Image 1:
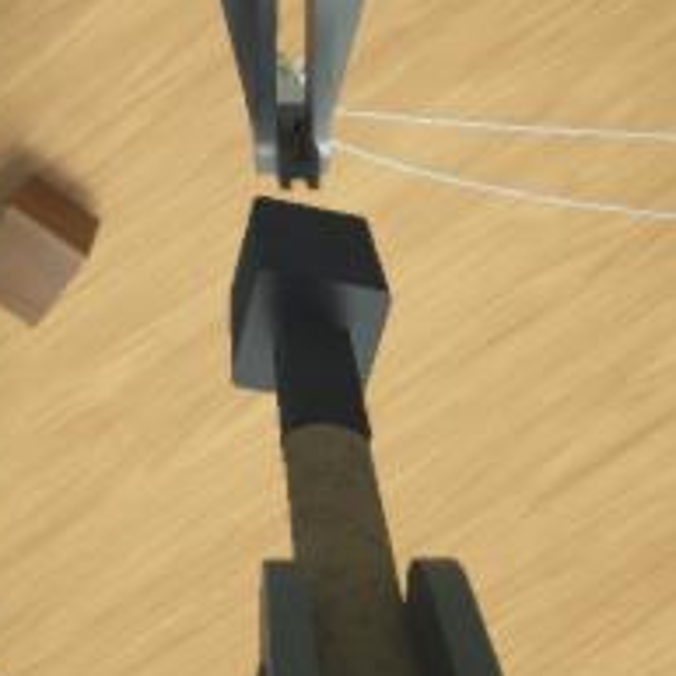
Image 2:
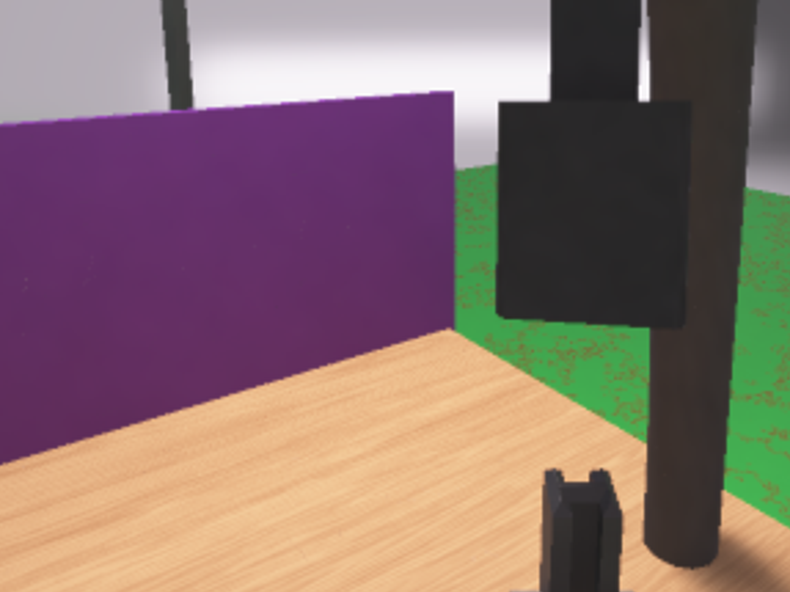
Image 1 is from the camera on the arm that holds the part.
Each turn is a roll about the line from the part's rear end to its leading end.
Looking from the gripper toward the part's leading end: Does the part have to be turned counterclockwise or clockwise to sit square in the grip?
Counterclockwise
